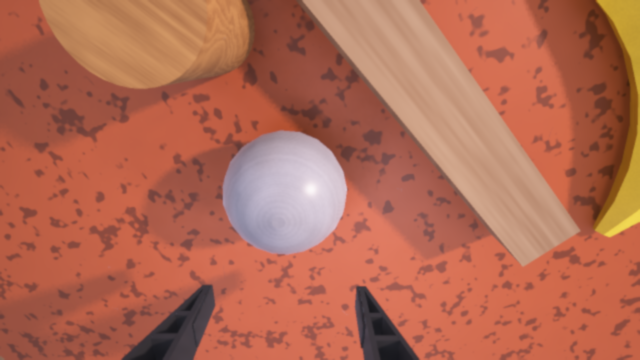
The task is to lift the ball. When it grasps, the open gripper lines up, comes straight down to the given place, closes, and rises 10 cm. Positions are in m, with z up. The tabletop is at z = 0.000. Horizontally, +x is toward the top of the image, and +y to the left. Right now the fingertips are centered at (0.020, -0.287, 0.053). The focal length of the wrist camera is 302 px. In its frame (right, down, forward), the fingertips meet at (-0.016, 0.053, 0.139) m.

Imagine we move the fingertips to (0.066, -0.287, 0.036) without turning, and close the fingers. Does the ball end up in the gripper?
Yes.

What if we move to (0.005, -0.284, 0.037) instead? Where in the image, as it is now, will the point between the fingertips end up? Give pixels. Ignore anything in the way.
(283, 295)
